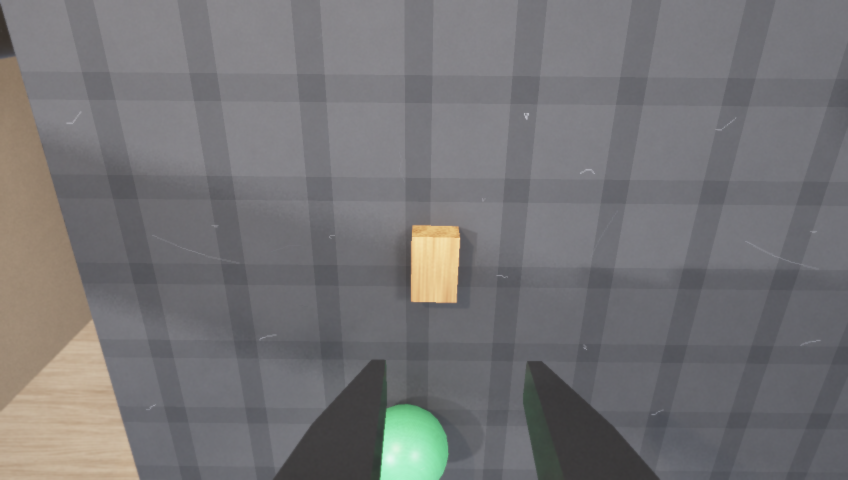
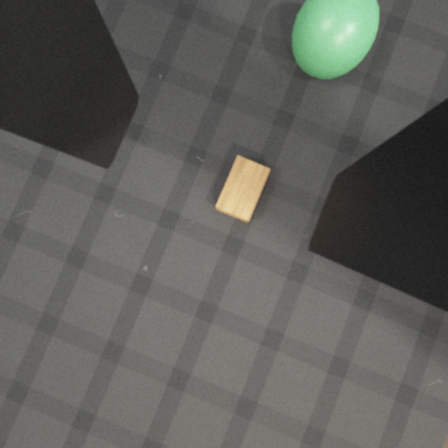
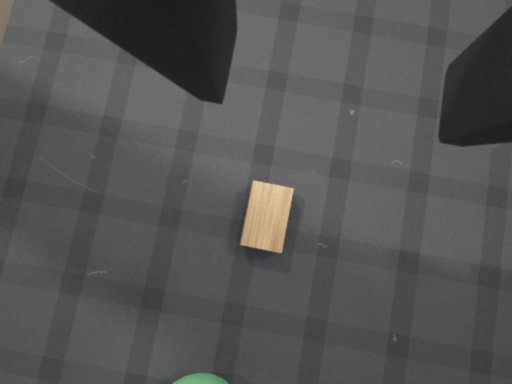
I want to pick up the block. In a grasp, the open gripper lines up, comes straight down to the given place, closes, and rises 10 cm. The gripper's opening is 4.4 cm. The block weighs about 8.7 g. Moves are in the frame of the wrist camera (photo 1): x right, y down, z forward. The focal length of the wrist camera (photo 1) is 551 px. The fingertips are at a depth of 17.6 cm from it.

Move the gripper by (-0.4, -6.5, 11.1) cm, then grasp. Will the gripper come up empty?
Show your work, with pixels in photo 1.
Open fingertips: (393, 201) and (478, 201)
Their height above the table: 0.6 cm
Way in: clear.
Between the pads: nothing. They close 0.8 cm to the side of it.
Answer: Yes.

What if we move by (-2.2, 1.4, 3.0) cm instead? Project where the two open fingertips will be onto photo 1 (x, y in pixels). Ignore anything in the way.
(332, 397) and (450, 398)

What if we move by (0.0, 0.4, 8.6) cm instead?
(398, 341) and (491, 342)

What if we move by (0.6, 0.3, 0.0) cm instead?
(404, 389) and (542, 390)

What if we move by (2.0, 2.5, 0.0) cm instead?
(449, 457) and (587, 458)

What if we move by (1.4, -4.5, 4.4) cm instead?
(428, 238) and (539, 239)

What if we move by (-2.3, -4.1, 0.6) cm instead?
(317, 249) and (450, 249)

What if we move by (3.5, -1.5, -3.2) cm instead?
(513, 351) and (681, 352)

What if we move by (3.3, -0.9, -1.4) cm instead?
(496, 359) and (646, 360)
